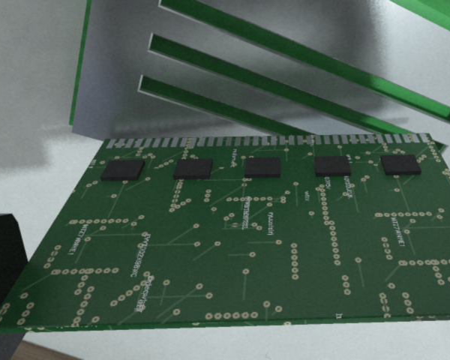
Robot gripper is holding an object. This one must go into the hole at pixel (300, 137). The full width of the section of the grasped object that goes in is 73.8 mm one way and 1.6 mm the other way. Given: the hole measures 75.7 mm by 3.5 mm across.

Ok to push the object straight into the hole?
Not yet. Tilt the object's tail end 5.5 degrees right, pivoting on its leading end. Turn it 24.6 degrees clockwise, as seen from its tail end. Move the object 7.4 mm right and 4.1 mm away from the camera. Then slide it straight in.
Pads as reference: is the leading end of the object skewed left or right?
Left
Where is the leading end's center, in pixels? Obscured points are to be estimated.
(269, 138)
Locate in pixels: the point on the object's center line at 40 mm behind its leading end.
(263, 282)
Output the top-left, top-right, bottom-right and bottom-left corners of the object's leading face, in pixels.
(112, 138), (422, 132), (421, 138), (114, 144)
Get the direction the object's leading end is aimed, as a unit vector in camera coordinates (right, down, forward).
[-0.03, -0.63, 0.78]
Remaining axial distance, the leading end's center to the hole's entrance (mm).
4.5 mm
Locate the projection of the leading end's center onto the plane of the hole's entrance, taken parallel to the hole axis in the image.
(267, 128)
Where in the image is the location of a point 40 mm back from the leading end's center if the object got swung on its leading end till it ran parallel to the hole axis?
(287, 274)
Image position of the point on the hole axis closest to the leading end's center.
(303, 146)
